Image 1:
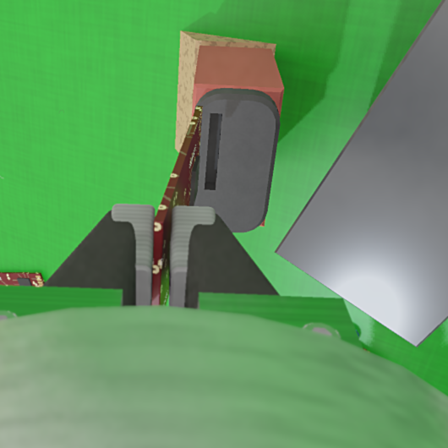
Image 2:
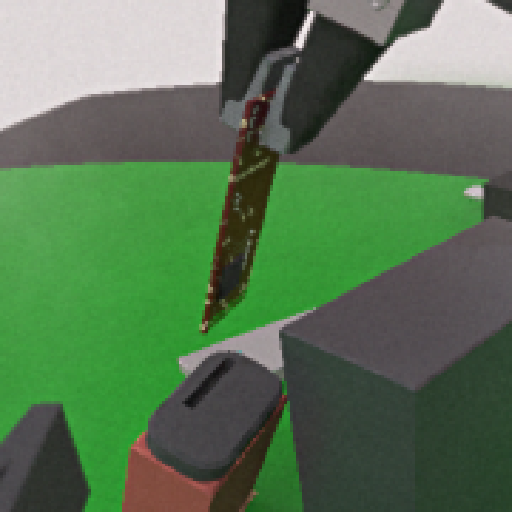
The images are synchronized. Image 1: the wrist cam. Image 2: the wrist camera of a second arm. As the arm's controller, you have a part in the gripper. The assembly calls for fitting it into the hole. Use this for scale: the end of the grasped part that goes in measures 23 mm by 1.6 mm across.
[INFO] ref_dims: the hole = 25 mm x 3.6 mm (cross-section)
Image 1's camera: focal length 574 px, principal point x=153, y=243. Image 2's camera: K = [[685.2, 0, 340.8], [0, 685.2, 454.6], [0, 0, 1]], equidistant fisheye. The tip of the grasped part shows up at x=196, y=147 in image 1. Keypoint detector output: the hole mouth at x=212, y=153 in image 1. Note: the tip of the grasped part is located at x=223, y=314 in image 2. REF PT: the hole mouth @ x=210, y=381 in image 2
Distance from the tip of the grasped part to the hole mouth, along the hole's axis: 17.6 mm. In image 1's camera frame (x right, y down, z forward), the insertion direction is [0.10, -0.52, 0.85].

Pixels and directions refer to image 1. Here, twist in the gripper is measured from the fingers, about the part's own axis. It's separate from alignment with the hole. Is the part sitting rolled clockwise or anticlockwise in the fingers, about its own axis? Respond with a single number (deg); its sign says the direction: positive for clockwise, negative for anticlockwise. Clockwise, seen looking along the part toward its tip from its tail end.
0
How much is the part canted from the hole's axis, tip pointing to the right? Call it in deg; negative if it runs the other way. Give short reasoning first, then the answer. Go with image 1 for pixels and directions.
Tip at x=196, y=147
50 mm back along its center line: x=170, y=235
If it were straight, that would be at x=187, y=241
The difference has a component of 17.9 px to the left
At about 5.06 px/mm, that's 17.9 / 5.06 = 3.5 mm
Its tail end leans asin(3.5 / 50) = 4° that way, so its tip points to the right
So: 4
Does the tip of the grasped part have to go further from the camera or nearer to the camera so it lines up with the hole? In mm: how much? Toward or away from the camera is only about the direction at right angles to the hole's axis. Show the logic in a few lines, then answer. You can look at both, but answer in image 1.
Image 1: tip at x=196, y=147, hole at x=212, y=153
Image 2: tip at x=223, y=314, hole at x=210, y=381
Let g be the gap along the axis, d the offset away from image 1's camera, and s the offset to the right in image 1
s ≈ -4.7 mm
In image 1 it looks -1.5 mm out along the axis: 0.38 g + 0.93 d + 0.03 s = -1.5
In image 2 it looks 19.3 mm out along the axis: 0.71 g - 0.66 d - 0.24 s = 19.3
Solving: g = 17.6 mm, d = -8.6 mm
So: 8.6 mm further
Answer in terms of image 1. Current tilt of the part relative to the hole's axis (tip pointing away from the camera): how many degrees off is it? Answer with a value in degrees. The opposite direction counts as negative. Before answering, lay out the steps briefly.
If it were straight, the part would be seen about 22° from end-on
It's seen about 21° from end-on
Its tail end leans 22 - 21 = 1° nearer to the camera, so its tip points further from the camera
So: 1
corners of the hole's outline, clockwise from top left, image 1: x=210, y=113, x=222, y=113, x=215, y=190, x=204, y=189
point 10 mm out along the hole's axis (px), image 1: x=212, y=166
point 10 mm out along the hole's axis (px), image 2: x=217, y=357
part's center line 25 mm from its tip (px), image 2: x=239, y=239
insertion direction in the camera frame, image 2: [-0.32, 0.61, 0.73]
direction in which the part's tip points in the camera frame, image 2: [-0.27, 0.65, 0.71]
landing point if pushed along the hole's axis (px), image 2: x=211, y=358
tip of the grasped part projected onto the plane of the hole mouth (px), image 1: x=199, y=125
